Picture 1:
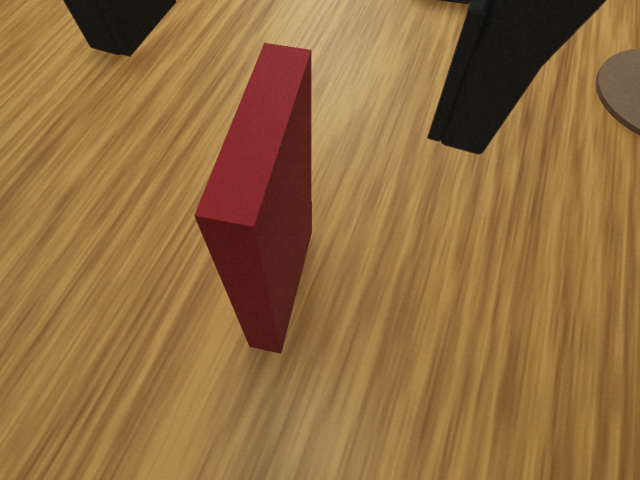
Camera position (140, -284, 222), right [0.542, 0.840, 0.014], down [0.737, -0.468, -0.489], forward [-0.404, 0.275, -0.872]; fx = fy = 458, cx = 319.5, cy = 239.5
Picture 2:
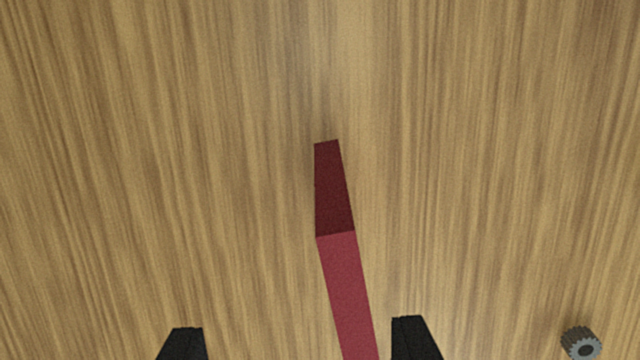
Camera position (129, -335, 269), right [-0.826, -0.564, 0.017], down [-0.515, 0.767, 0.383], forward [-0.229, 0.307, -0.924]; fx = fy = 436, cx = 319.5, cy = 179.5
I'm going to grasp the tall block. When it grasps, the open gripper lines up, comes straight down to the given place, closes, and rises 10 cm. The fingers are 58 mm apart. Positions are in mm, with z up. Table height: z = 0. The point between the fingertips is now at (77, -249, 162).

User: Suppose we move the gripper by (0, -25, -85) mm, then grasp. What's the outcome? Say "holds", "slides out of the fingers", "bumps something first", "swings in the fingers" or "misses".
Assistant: holds

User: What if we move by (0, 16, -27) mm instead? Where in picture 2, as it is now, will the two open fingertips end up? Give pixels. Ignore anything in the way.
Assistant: (202, 324) and (352, 316)

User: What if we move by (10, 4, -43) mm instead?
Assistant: (204, 266) and (348, 258)
